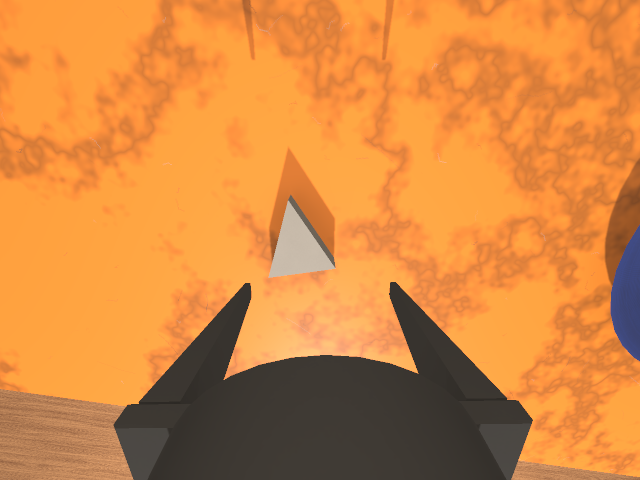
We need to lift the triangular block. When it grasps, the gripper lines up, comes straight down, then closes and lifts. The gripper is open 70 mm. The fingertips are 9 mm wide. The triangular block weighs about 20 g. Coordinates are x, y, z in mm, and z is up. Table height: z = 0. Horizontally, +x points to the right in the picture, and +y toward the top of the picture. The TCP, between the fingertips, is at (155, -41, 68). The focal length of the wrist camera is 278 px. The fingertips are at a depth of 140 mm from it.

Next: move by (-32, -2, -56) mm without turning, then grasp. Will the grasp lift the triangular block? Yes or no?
No

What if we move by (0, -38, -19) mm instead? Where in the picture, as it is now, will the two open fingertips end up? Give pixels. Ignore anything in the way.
(263, 326) and (376, 325)

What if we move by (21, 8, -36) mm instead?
(297, 248) and (410, 247)

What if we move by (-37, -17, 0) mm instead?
(183, 317) and (317, 316)

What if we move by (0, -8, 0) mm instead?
(252, 303) and (388, 302)
